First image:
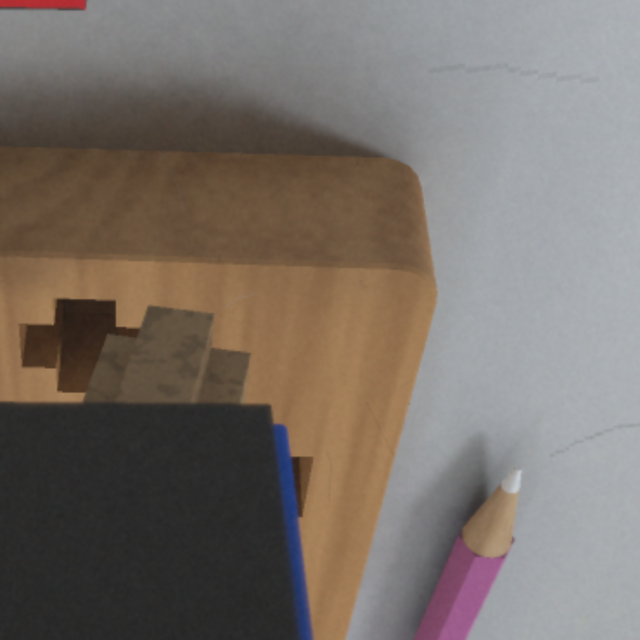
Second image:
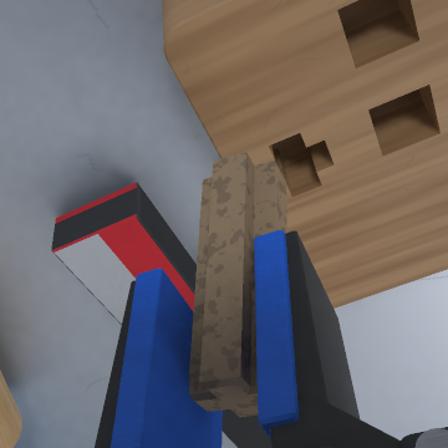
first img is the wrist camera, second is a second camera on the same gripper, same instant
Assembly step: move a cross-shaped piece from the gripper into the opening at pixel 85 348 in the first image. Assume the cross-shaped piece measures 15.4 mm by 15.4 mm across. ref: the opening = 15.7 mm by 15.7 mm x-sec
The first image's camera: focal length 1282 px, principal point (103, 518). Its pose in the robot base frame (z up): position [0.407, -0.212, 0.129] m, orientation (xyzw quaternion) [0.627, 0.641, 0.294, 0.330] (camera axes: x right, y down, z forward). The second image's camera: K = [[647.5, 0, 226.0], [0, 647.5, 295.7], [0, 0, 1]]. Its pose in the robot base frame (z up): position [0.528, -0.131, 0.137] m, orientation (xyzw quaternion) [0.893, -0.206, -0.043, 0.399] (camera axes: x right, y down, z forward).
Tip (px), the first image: (178, 366)
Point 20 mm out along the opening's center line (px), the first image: (73, 476)
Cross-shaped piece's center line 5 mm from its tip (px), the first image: (170, 392)
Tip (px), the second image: (244, 177)
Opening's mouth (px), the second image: (296, 166)
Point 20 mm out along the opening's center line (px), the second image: (312, 225)
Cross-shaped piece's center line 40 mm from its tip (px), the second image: (239, 357)
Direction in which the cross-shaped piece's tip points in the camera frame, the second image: [0.04, -0.86, 0.51]
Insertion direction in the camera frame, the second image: [-0.09, -0.73, 0.68]
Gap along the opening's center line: 11.6 mm
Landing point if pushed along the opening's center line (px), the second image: (238, 145)
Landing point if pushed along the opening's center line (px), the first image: (180, 293)
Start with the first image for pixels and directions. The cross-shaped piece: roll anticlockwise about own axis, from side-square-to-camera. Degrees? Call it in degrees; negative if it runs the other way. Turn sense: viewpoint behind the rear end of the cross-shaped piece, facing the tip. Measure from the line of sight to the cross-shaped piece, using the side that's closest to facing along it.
+10
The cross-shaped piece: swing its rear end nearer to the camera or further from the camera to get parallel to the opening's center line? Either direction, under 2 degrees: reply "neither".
Further
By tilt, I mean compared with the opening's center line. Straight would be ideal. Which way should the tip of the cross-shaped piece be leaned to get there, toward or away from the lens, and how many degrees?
Toward the lens, 11°
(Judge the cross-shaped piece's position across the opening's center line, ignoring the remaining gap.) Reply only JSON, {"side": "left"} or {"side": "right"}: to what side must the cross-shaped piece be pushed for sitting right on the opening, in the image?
{"side": "left"}
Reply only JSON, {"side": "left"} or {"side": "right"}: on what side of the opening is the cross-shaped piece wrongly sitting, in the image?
{"side": "right"}
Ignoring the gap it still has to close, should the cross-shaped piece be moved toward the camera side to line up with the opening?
No
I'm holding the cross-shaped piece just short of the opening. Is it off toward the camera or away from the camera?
It's off toward the camera.
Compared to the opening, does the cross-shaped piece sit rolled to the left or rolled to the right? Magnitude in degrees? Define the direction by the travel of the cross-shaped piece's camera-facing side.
0 degrees
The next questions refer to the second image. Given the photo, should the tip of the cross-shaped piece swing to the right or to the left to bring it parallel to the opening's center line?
Left
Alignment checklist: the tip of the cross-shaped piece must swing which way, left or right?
left
